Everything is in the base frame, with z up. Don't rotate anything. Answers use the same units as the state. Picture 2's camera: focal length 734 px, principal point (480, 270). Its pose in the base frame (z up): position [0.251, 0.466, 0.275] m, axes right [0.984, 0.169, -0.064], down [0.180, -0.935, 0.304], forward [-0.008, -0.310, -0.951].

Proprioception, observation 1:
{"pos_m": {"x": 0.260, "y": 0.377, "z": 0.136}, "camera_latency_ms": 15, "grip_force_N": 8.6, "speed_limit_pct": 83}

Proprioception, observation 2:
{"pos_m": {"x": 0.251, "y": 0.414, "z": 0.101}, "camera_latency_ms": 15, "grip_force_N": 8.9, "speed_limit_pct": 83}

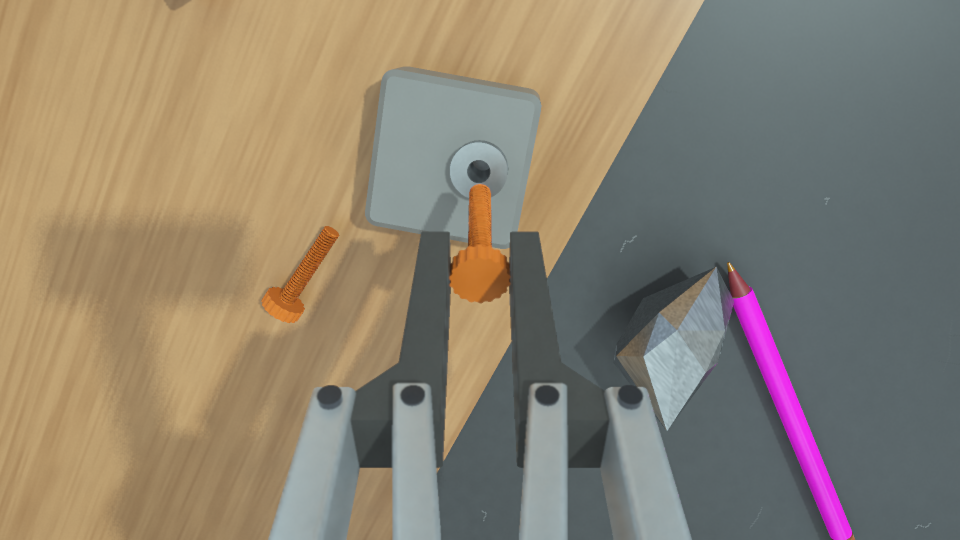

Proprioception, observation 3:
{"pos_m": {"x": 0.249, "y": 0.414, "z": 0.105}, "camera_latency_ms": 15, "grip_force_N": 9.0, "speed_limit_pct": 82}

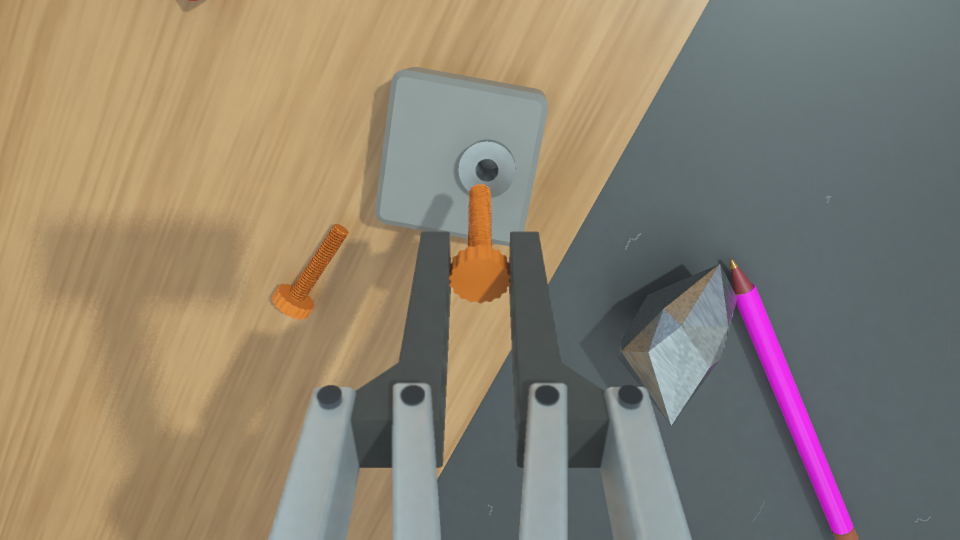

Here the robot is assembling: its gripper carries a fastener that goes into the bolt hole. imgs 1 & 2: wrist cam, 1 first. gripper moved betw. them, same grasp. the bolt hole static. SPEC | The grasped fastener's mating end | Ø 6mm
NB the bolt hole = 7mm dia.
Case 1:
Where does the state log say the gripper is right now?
{"x": 0.249, "y": 0.414, "z": 0.105}
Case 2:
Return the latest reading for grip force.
9.0 N
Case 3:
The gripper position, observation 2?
{"x": 0.251, "y": 0.414, "z": 0.101}
